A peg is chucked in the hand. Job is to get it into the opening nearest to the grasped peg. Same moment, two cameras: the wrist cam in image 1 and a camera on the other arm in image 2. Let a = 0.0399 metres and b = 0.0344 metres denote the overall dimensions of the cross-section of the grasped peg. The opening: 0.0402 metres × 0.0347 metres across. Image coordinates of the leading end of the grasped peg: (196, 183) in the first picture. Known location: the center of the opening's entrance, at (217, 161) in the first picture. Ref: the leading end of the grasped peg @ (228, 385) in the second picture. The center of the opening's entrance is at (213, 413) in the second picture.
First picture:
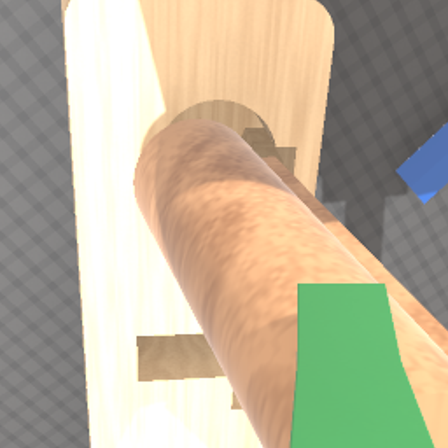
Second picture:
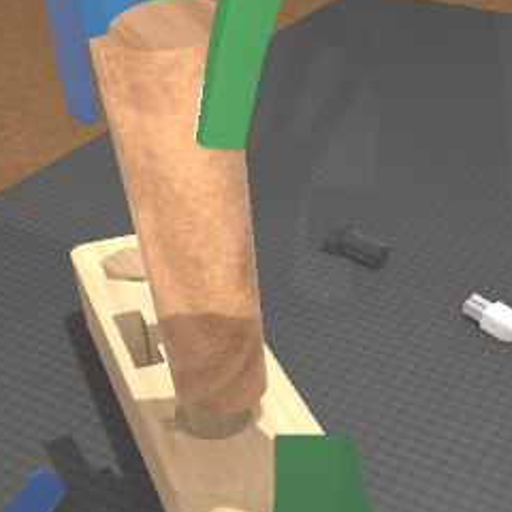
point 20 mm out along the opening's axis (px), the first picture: (230, 190)
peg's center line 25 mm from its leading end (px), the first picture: (220, 217)
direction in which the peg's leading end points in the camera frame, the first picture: [-0.34, -0.56, 0.75]
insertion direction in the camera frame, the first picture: [-0.25, -0.62, 0.75]
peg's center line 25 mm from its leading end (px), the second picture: (220, 338)
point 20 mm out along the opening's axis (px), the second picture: (210, 376)
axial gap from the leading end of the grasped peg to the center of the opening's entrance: 12.2 mm
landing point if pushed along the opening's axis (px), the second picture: (229, 407)
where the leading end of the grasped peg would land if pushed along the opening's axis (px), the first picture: (189, 165)
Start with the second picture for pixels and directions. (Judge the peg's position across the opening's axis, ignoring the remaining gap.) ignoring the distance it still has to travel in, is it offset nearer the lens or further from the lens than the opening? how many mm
further from the lens, 3.5 mm
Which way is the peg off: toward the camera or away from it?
Away from the camera, 3.5 mm.
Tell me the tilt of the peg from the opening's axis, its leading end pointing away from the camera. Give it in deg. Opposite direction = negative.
+5
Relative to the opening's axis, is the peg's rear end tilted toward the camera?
yes
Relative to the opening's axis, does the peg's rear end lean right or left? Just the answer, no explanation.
left
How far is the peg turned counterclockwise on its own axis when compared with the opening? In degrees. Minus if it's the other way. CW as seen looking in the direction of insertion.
+6
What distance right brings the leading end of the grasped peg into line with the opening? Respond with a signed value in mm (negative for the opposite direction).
-7.2
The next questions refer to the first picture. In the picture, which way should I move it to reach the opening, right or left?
right
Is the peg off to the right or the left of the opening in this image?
The left
